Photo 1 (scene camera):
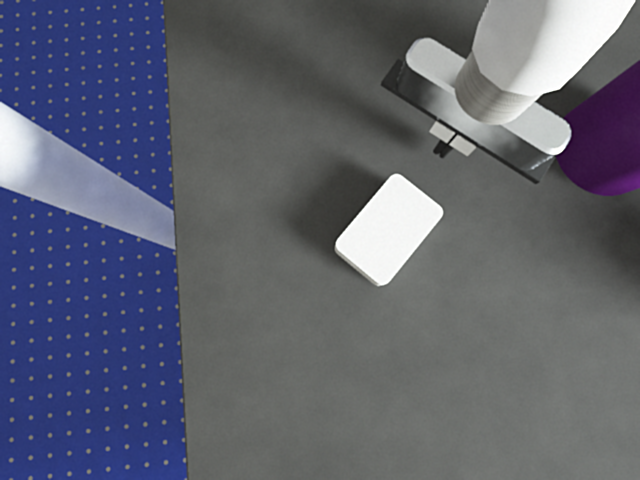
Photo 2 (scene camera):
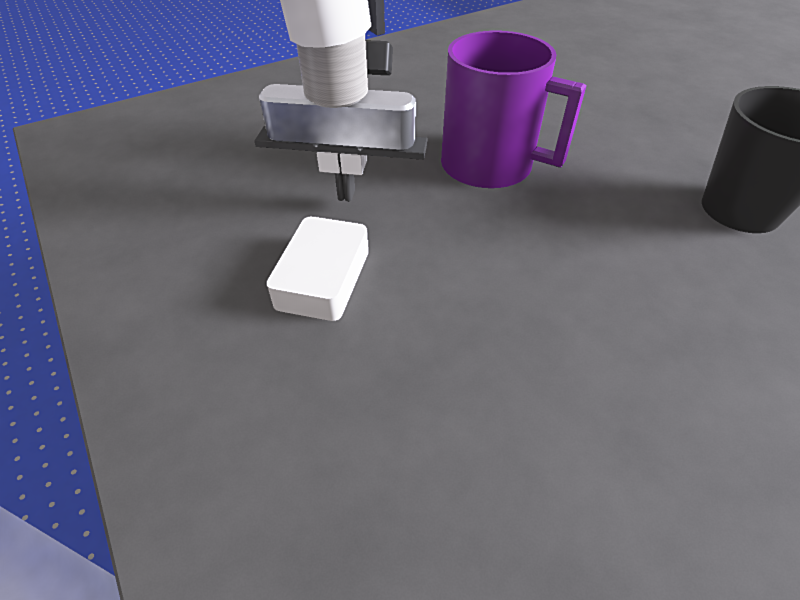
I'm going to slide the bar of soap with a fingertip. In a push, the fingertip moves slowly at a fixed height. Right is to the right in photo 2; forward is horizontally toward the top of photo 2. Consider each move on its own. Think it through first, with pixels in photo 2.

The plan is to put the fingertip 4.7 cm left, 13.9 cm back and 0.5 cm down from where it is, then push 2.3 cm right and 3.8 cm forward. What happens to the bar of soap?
Center of mass: (321, 265)
Path: (261, 329) to (304, 287)
Looking along the push, its line passes 0.1 cm left of the center of mass.
That leaves almost no lever to turn it.
Answer: It slides along with almost no turn.

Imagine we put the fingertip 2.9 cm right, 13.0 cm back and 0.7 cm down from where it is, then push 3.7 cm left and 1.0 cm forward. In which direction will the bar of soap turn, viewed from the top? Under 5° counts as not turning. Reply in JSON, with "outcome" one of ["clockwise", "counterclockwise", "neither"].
Center of mass: (321, 265)
Path: (377, 319) to (324, 308)
Looking along the push, its line passes 3.2 cm left of the center of mass.
Pushing on the left turns it clockwise.
Answer: {"outcome": "clockwise"}

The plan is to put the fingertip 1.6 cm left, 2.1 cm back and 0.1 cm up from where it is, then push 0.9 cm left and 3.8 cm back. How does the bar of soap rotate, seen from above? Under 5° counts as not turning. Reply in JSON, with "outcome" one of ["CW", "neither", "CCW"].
Center of mass: (321, 265)
Path: (324, 210) to (307, 241)
Looking along the push, its line passes 1.9 cm right of the center of mass.
Pushing on the right turns it counterclockwise.
Answer: {"outcome": "CCW"}
